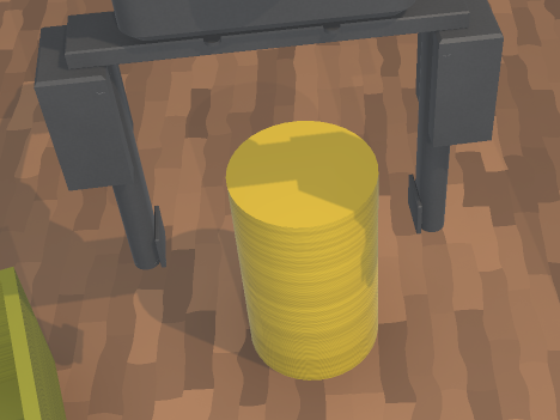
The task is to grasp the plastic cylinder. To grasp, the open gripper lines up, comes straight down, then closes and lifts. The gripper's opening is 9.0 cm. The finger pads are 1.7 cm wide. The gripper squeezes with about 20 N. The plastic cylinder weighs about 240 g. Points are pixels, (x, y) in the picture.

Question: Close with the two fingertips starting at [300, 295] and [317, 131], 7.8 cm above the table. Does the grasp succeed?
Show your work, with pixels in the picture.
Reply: Way in: clear.
The fingers overlap it by 2.2 cm from their tips.
Width at the pads: 5.8 cm
Once gripped, the pads press on it head-on.
Weight: about 240 g
Center of mass: [309, 255], 0.2 cm horizontally from the middle of where it's gripped
The pads can hold that.
Answer: Yes
